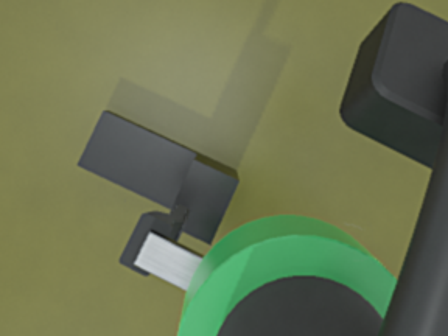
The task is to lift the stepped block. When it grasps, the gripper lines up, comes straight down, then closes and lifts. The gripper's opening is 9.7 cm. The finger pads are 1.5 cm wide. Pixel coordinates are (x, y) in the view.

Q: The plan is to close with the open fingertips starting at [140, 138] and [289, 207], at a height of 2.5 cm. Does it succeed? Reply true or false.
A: true
